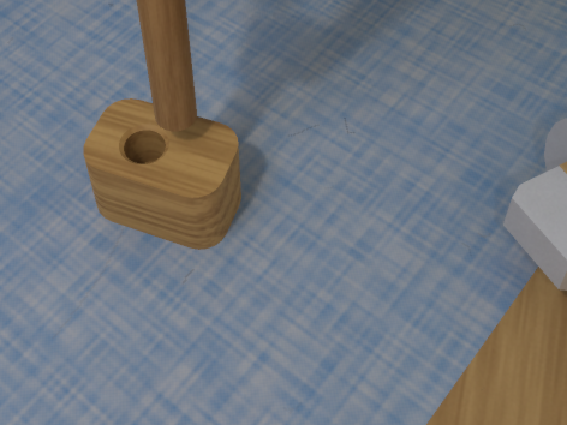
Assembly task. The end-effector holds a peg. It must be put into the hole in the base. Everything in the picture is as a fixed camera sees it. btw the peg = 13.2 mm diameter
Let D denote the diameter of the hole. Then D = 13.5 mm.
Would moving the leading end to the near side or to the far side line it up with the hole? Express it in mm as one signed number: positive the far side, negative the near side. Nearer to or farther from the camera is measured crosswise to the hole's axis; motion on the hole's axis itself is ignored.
0
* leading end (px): [175, 114]
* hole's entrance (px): [144, 144]
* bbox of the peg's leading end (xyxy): [154, 98, 197, 131]
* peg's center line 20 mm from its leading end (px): [170, 71]
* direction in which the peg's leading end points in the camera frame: [0.08, 0.66, 0.74]
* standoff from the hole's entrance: 11 mm
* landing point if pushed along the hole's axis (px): [178, 137]
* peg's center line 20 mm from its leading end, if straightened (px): [170, 71]
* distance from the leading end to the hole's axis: 11 mm
